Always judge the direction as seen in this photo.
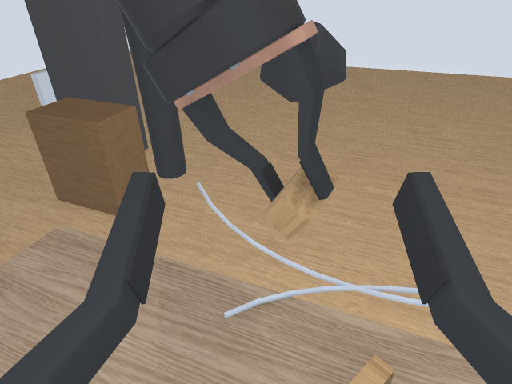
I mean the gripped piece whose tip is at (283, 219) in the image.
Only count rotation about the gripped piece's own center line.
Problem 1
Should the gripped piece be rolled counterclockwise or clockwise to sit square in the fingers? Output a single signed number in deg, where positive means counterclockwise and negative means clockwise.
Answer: -26.8
